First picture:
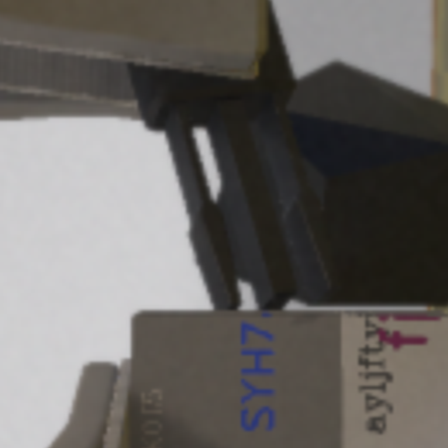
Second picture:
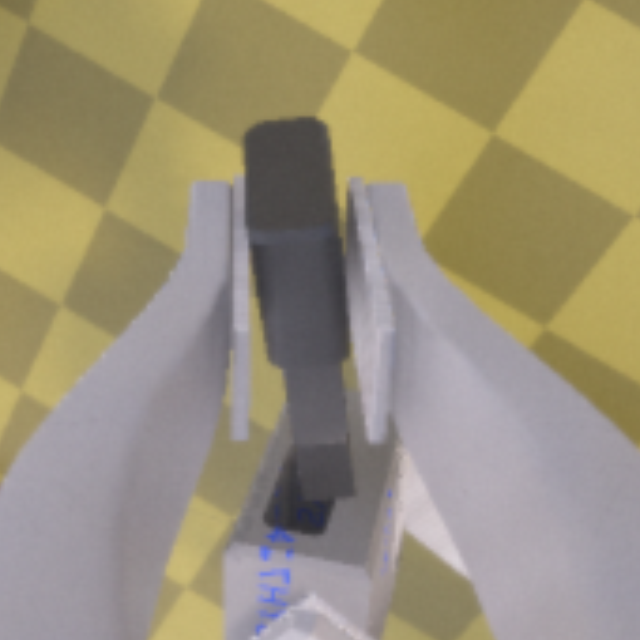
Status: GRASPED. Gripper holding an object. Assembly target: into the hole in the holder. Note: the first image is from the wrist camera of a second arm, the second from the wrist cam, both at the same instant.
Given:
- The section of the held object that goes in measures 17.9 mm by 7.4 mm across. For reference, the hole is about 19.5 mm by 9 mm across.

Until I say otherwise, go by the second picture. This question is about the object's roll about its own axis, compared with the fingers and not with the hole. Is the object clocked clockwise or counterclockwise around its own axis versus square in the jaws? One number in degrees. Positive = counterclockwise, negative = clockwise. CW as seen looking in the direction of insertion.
1
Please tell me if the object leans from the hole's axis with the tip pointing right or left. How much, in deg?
7° right
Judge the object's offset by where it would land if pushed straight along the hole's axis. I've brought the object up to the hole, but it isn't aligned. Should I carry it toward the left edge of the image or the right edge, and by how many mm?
The left edge, 2.3 mm
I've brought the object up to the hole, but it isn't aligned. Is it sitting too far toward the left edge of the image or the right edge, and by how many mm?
The right edge, 2.3 mm
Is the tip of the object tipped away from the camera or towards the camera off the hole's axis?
away
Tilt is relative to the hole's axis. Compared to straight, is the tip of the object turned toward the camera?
No
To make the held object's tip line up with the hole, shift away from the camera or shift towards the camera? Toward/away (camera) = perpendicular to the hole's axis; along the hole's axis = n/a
towards
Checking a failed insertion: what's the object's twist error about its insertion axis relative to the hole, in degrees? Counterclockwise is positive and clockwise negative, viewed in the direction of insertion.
15°
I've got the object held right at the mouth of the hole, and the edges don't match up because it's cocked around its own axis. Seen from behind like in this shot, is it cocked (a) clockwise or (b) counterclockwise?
b
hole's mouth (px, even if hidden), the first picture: [246, 328]
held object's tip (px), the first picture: [279, 305]
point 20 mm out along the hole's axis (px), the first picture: [246, 189]
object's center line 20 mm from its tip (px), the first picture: [240, 174]
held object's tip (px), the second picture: [325, 452]
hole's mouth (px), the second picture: [307, 486]
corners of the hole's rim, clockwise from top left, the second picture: [292, 439], [351, 449], [324, 538], [259, 525]
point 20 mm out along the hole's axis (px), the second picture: [312, 369]
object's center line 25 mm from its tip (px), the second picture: [309, 334]
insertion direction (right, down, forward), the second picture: [0.00, 0.87, 0.50]
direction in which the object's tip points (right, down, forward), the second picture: [0.14, 0.72, 0.68]
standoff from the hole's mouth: 2.9 mm
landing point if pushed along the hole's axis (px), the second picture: [324, 468]
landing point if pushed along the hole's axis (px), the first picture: [279, 326]
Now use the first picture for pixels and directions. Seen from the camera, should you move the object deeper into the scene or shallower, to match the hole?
Deeper
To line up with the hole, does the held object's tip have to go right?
no
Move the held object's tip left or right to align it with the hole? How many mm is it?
4.5 mm left
